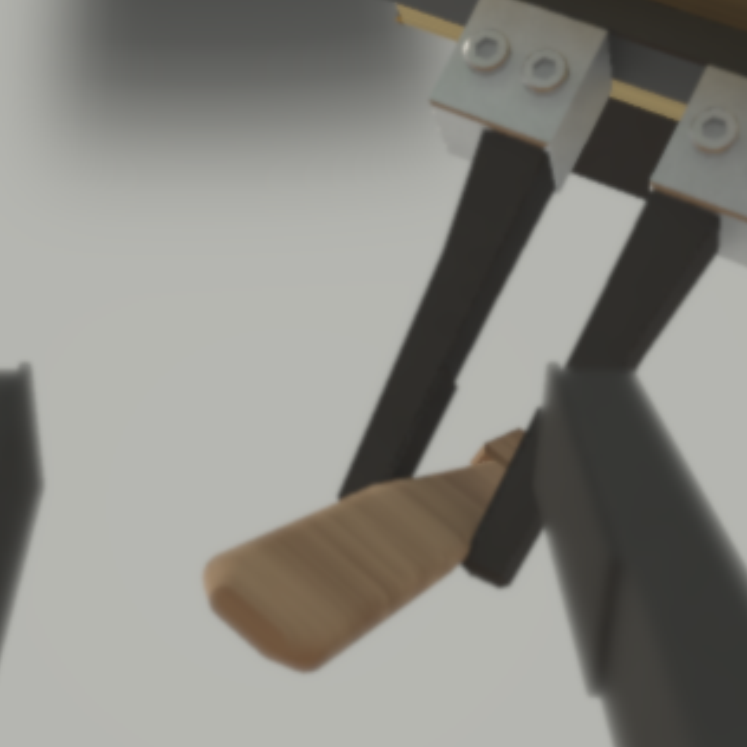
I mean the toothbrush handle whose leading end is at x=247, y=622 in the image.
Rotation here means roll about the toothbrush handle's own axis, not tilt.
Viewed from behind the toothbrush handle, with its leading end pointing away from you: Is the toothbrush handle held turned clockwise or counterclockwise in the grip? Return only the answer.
Counterclockwise

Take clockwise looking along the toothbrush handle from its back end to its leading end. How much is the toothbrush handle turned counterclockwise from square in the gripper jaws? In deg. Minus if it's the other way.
16
